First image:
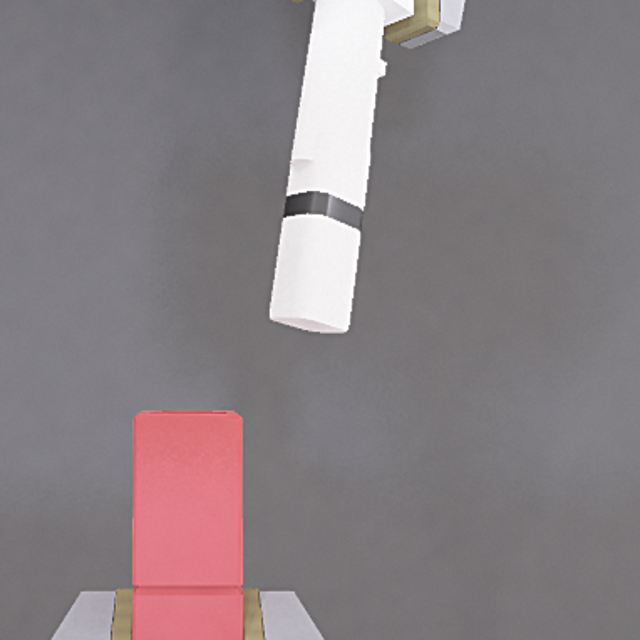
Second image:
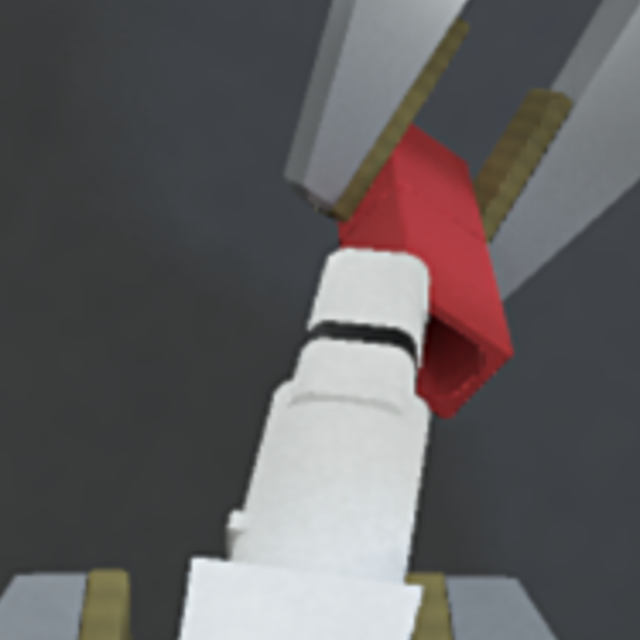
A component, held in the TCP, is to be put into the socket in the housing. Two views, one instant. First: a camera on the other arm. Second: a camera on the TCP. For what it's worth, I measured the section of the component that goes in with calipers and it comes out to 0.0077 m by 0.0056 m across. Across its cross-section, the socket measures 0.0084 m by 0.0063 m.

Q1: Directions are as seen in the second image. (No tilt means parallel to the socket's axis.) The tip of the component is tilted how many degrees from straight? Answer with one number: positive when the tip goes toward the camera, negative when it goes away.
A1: -3.9°

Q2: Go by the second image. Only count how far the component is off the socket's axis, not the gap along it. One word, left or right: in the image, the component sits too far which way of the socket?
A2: left

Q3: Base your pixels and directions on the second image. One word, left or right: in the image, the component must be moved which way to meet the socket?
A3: right

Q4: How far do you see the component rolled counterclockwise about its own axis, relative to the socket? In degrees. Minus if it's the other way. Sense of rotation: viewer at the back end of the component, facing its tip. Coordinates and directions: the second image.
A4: 37.5

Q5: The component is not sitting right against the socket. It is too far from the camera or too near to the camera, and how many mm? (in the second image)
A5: Too near to the camera, by 13.5 mm.

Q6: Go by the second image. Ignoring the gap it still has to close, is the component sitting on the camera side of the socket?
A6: Yes
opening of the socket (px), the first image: (187, 412)
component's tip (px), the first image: (308, 325)
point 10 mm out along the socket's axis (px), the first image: (187, 319)
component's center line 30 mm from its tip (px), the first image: (345, 49)
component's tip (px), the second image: (377, 283)
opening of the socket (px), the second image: (430, 355)
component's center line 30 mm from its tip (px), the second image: (320, 552)
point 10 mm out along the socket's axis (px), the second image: (443, 433)
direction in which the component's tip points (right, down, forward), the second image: [0.17, -0.30, 0.94]
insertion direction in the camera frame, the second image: [0.01, -0.35, 0.94]
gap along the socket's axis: 9.0 mm
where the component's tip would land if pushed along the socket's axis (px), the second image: (369, 221)
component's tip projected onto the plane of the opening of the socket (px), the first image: (309, 415)
